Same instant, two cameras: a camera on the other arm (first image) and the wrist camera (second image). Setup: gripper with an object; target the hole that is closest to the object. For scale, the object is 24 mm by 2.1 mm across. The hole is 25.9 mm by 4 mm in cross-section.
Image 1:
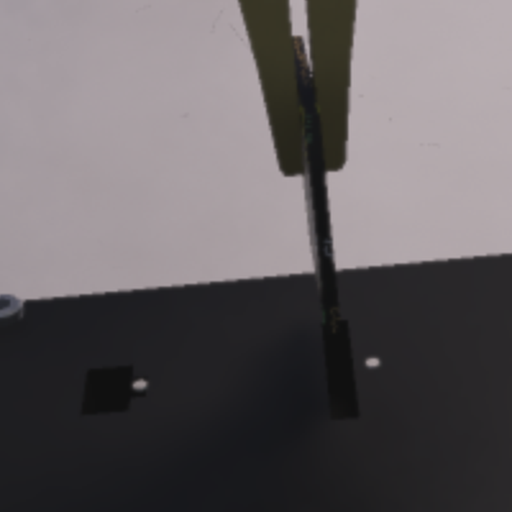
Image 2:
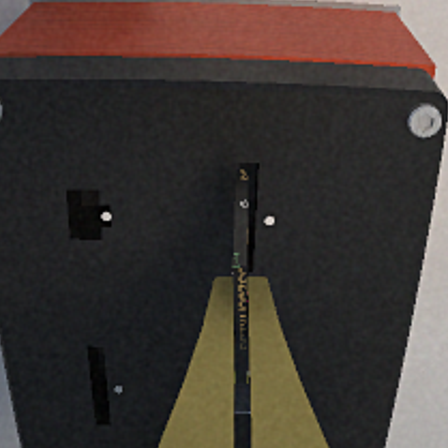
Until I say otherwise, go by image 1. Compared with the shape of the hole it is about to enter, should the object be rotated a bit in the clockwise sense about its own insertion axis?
Yes
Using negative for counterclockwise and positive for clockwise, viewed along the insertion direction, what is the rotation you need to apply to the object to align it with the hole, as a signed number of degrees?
+3°
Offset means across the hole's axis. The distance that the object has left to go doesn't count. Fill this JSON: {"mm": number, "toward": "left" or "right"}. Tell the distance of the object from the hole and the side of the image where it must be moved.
{"mm": 1.1, "toward": "right"}
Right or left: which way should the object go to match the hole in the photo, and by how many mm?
Right, 1.1 mm
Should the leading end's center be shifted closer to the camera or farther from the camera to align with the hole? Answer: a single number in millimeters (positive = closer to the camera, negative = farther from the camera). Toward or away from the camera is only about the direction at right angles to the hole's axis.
4.9
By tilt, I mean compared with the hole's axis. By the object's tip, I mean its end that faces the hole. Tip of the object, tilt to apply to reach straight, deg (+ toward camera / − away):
2°
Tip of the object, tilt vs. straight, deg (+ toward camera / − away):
-2°
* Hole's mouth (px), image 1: [339, 367]
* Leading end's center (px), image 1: [325, 287]
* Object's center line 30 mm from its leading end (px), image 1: [304, 87]
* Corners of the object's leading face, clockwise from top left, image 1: [310, 246], [324, 244], [341, 332], [326, 334]
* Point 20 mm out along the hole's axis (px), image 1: [329, 244]
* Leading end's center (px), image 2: [242, 224]
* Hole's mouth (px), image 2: [246, 219]
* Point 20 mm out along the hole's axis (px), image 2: [247, 272]
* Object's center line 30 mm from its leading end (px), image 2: [240, 321]
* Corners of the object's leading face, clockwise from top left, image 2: [236, 168], [247, 168], [248, 274], [238, 274]
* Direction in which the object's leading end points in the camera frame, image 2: [0.01, -0.54, 0.84]
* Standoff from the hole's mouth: 10.6 mm
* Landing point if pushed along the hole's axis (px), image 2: [242, 198]
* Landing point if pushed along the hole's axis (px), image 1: [330, 350]
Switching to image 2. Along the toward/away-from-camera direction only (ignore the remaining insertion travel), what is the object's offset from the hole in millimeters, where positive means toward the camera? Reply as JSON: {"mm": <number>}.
{"mm": 4.9}
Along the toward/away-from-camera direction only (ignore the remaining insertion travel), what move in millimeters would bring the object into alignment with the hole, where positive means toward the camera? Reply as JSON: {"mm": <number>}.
{"mm": -4.9}
